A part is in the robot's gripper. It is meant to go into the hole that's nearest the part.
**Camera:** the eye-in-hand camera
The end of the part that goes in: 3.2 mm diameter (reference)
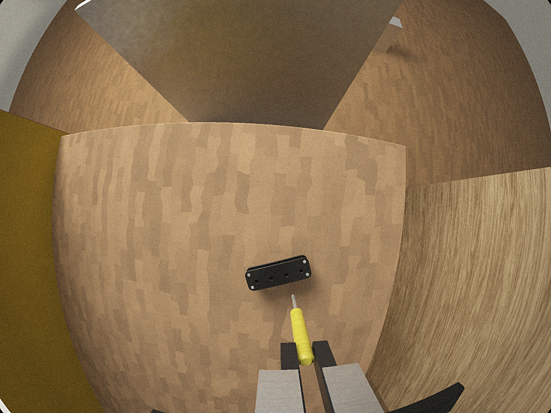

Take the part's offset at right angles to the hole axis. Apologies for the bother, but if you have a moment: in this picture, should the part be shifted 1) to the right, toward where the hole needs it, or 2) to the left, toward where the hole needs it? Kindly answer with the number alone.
2

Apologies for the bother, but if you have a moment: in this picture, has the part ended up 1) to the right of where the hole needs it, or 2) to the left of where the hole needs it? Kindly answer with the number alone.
1
